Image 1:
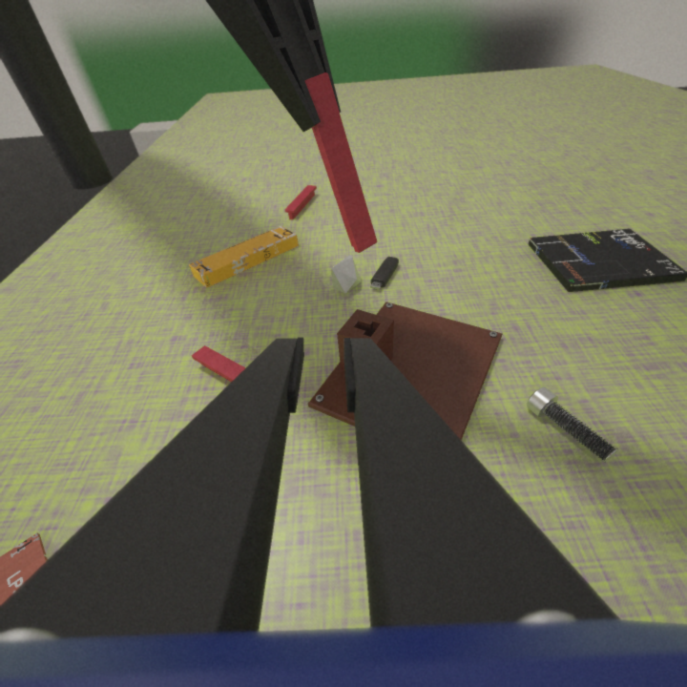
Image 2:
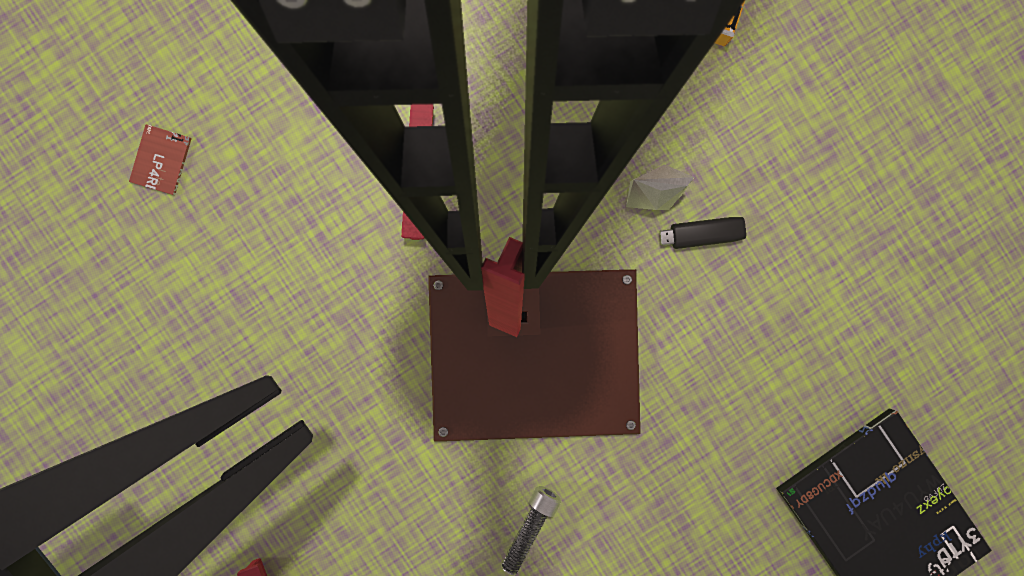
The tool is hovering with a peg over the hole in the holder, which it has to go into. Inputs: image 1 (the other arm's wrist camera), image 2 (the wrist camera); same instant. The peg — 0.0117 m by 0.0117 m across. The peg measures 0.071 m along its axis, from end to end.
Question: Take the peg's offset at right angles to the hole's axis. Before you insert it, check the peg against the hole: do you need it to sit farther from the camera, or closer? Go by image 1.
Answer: Farther
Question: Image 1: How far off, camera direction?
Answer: 3 mm too close to the camera.
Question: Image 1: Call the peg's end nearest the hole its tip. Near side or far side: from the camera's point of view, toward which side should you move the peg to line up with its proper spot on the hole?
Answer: Far side
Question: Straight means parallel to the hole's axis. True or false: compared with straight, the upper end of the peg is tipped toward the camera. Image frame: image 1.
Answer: False
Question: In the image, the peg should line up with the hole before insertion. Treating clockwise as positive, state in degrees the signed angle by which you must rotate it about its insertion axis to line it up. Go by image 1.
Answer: -26°
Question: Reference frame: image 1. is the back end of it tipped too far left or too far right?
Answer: left
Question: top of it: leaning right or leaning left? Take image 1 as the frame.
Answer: left
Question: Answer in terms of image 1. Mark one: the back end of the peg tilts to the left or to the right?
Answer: left
